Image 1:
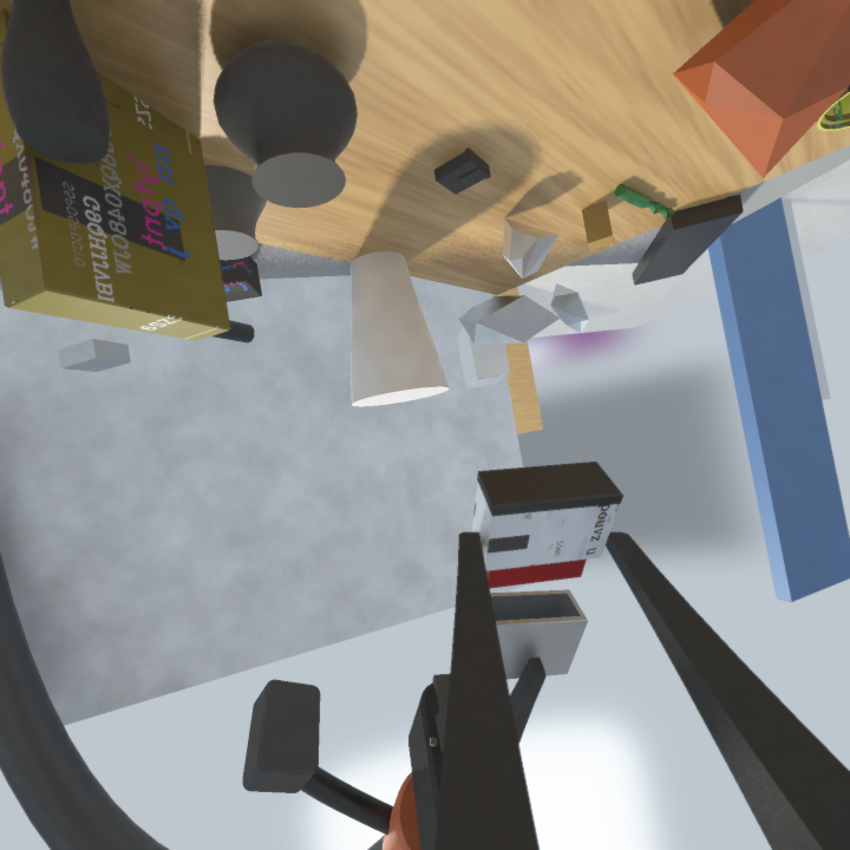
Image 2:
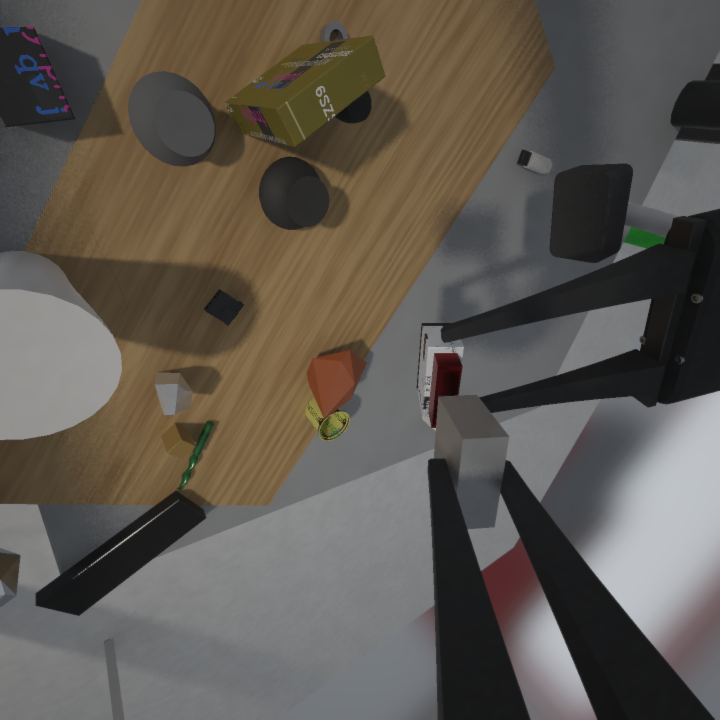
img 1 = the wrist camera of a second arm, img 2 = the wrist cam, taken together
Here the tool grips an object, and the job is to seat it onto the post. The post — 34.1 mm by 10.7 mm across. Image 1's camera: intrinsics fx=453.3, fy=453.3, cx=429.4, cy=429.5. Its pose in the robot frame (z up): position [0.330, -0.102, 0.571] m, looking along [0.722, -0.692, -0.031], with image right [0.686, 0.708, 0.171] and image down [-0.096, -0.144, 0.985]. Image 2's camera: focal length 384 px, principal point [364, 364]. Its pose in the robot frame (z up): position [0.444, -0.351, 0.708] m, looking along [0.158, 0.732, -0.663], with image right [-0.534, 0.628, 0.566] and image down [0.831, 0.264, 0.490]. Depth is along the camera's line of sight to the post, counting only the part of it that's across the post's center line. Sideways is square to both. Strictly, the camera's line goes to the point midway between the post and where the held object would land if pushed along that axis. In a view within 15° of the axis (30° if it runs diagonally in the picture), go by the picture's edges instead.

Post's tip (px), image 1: [529, 570]
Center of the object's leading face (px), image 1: [532, 606]
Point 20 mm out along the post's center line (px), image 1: [521, 606]
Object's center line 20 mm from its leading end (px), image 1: [521, 643]
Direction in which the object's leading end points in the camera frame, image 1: [0.13, -0.90, -0.42]
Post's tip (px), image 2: [446, 398]
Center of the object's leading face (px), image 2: [453, 436]
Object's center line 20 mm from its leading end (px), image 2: [469, 467]
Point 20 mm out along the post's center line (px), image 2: [454, 426]
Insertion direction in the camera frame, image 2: [0.02, -0.49, 0.87]
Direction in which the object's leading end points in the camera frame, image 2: [-0.09, -0.38, 0.92]
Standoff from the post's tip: 21.0 mm
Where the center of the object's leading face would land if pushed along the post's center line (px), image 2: [445, 407]
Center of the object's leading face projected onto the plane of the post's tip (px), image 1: [541, 569]

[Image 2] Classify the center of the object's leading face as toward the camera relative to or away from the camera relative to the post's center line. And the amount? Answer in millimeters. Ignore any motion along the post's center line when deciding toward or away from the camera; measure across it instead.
Away, 4.5 mm

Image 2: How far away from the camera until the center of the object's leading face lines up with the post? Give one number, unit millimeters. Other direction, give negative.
-4.5

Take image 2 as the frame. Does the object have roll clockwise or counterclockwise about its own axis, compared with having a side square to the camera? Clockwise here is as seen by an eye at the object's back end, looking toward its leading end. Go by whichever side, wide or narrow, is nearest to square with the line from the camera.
Clockwise

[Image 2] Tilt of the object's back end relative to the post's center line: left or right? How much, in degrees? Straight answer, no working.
Right, 8°

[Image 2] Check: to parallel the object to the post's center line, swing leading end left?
No

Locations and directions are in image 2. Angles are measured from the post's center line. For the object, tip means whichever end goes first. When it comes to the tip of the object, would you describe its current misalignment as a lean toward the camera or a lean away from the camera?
Away

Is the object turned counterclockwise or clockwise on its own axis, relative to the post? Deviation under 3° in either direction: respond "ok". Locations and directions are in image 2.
ok
